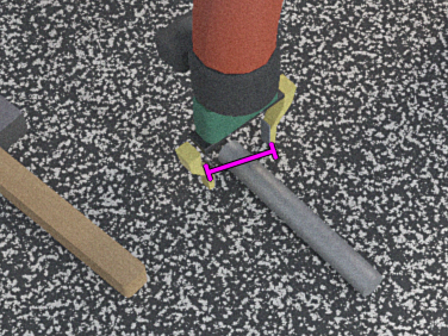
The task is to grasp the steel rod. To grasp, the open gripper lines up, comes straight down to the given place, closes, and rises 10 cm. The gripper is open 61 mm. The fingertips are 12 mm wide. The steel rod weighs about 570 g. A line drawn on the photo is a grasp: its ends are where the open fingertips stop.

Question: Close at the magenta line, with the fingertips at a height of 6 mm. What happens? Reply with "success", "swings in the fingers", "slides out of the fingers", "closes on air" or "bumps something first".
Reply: swings in the fingers
